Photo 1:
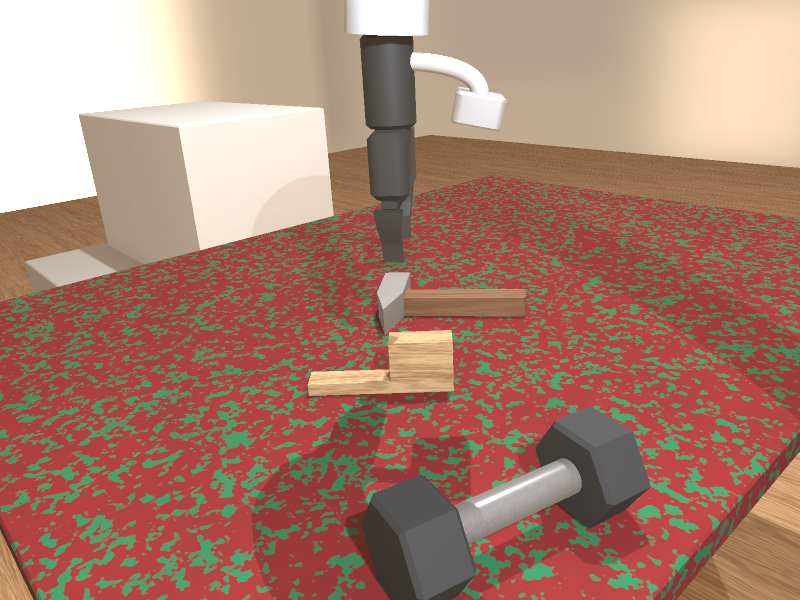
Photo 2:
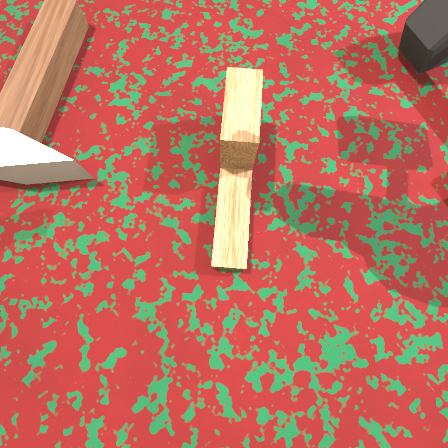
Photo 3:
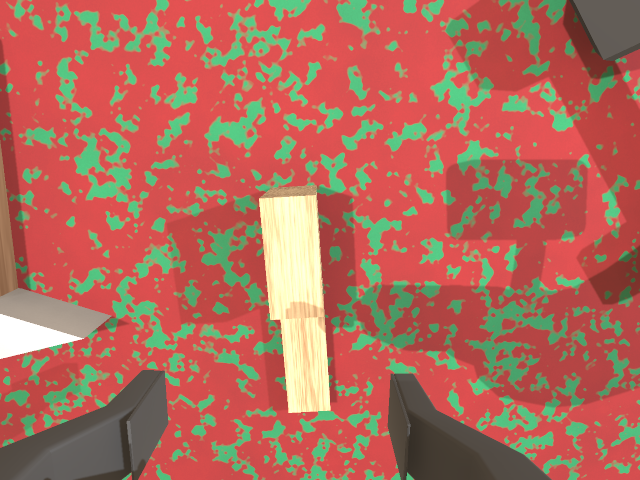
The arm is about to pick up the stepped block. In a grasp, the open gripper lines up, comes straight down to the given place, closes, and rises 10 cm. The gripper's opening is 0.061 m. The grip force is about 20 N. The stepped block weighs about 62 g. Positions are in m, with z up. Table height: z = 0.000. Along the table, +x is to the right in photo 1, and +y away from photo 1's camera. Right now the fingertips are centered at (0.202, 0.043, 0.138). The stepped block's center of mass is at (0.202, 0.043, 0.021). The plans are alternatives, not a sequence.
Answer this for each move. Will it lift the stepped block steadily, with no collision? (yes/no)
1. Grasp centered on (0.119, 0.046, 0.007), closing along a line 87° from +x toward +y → yes
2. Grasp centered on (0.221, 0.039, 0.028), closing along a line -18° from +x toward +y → no
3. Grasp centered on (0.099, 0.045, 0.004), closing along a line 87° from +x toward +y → no
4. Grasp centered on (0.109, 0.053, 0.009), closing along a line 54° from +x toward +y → no
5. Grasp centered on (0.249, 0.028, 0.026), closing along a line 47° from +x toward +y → no
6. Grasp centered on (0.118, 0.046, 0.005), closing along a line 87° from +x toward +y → yes
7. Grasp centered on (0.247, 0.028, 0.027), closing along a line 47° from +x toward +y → no
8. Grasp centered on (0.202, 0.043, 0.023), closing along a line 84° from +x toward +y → yes
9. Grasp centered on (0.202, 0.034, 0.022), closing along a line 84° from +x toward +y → yes
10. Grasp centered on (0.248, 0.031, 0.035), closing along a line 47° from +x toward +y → no
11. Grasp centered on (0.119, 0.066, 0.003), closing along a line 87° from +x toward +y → no
